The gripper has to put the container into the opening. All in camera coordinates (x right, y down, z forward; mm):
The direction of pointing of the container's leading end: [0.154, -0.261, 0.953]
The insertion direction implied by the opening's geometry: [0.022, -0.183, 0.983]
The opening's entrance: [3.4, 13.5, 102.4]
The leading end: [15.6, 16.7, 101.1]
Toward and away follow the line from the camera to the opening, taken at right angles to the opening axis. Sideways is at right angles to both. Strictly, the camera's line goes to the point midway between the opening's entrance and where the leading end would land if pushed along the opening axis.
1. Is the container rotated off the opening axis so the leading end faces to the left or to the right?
right
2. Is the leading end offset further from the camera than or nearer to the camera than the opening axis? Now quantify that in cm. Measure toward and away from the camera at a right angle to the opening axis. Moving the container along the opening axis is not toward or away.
0.54 cm further
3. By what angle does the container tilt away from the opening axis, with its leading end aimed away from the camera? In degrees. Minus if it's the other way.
-3
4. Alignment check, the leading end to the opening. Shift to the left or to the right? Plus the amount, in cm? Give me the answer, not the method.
1.13 cm left
